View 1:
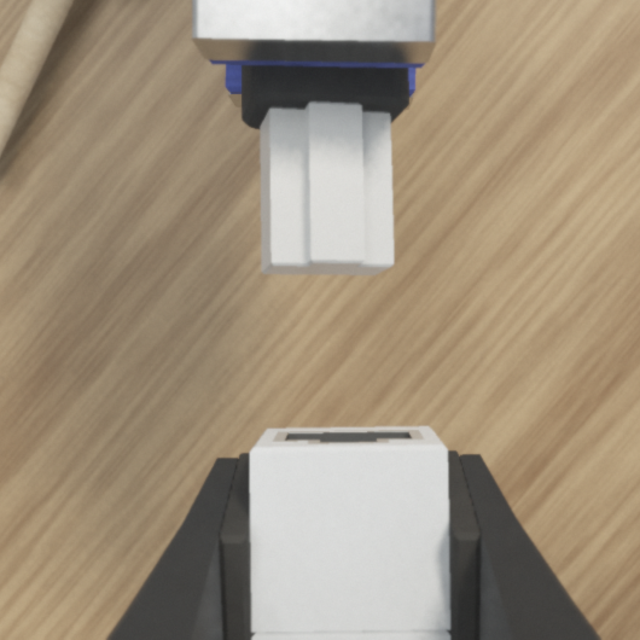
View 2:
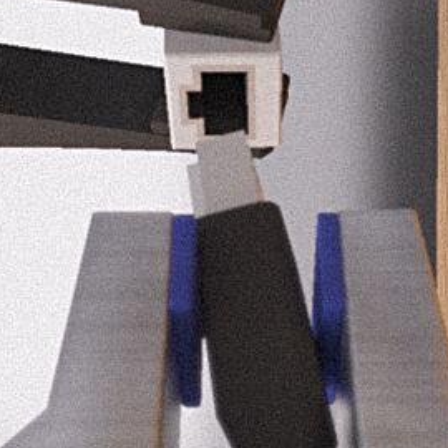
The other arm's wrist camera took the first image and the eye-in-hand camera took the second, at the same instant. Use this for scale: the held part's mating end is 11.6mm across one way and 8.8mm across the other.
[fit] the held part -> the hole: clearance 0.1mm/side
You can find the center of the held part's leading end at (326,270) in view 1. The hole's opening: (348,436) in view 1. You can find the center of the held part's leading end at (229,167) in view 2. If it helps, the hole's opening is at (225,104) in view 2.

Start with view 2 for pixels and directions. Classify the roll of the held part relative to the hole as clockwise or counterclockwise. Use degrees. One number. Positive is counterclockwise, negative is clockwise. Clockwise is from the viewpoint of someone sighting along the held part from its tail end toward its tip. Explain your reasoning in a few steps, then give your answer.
Across its tip, its midline runs from (198,175) to (261,159)
Matched to the hole, that would run from (197,169) to (262,164)
So it's rolled about 12° counterclockwise
Answer: 12
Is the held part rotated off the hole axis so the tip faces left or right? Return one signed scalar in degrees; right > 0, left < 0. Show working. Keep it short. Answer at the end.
Tip at (229,167)
30 mm back along its center line: (262,338)
If it were straight, that would be at (239,341)
The difference has a component of 22.7 px right
At about 8.62 px/mm, that's 22.7 / 8.62 = 2.6 mm
Its tail end leans asin(2.6 / 30) = 5° that way, so its tip points left
Answer: -5
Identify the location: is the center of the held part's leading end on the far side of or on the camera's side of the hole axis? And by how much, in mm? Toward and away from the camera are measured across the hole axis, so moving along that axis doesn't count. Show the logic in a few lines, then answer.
View 2: tip at (229,167), hole at (225,104)
View 1: tip at (326,270), hole at (348,436)
Let g be the gap along the axis, d the offset away from view 2's camera, and s the offset to the right in view 2
s ≈ 0.2 mm
In view 2 it looks 8.3 mm out along the axis: 0.62 g + 0.78 d = 8.3
In view 1 it looks 15.7 mm out along the axis: 0.99 g + 0.11 s = 15.7
Solving: g = 15.8 mm, d = -1.9 mm
Answer: 1.9 mm to the camera's side
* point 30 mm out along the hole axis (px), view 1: (343,122)
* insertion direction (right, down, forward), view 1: [0.01, 1.00, -0.02]
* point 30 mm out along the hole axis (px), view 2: (233,252)
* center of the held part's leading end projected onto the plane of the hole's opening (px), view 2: (225,94)
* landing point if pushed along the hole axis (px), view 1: (328,436)
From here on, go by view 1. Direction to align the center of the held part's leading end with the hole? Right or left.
right
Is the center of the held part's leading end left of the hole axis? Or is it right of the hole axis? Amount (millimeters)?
1.9 mm left
